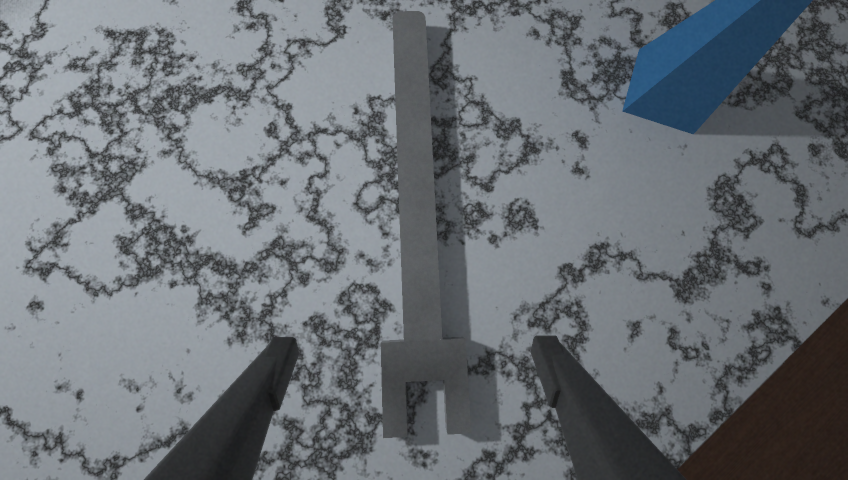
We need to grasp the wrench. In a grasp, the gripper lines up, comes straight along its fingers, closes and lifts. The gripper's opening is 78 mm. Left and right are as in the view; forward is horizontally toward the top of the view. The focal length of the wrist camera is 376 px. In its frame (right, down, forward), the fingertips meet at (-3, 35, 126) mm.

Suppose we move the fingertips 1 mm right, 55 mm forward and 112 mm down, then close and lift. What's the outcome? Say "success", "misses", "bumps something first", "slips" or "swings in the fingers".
misses

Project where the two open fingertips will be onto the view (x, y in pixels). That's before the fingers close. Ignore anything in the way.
(357, 240) and (477, 240)

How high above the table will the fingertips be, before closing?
23 mm

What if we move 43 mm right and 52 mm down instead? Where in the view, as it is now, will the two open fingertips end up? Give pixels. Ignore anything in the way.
(423, 333) and (587, 332)

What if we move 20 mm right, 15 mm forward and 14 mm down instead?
(366, 299) and (571, 298)

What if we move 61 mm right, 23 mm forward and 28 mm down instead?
(469, 281) and (653, 281)

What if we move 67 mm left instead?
(91, 346) and (330, 344)

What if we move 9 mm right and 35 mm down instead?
(345, 336) and (527, 335)

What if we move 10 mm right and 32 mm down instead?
(345, 337) and (532, 336)

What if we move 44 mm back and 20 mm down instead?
(308, 463) and (520, 460)

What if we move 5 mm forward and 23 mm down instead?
(316, 326) and (513, 325)
